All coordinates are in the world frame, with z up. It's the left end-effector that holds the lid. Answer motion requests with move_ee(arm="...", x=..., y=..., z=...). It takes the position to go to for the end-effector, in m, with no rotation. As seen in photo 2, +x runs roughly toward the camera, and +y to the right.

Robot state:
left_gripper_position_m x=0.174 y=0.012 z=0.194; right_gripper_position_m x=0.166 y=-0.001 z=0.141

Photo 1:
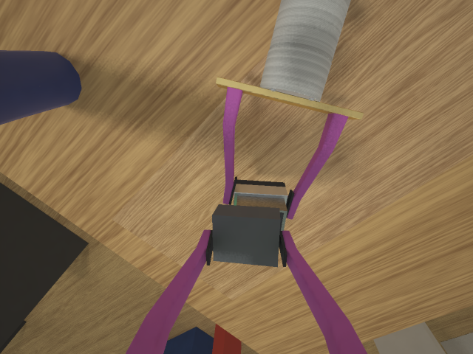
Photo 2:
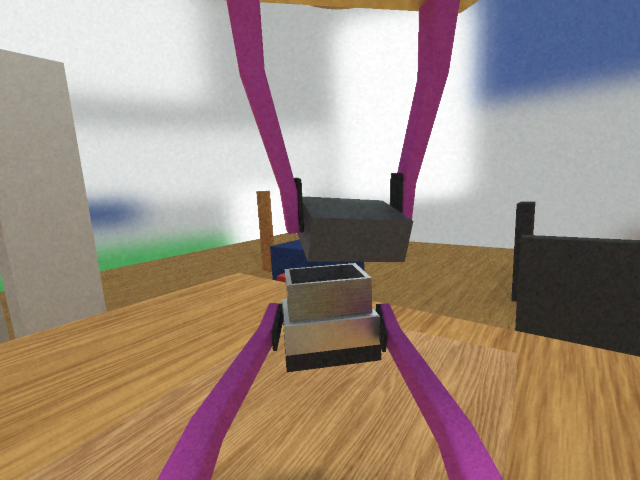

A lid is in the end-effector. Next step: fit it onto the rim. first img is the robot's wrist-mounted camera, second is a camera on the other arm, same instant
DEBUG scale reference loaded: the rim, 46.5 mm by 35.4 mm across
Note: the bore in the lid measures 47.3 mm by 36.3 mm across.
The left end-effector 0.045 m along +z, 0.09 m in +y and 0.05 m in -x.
move_ee(arm="left", x=0.124, y=0.102, z=0.239)
